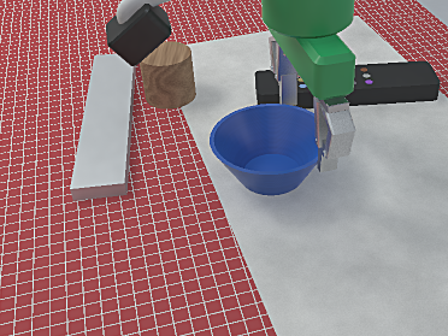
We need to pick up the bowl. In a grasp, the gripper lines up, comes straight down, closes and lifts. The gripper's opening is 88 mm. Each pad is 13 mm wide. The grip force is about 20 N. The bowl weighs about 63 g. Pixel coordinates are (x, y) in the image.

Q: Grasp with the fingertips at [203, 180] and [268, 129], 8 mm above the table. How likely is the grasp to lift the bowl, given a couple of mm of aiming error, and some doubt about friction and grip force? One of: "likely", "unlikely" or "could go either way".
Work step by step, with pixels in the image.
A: Way in: clear.
The fingers overlap it by 31 mm from their tips.
They meet a corner or a slope.
That's too steep for friction to hold.
Answer: unlikely
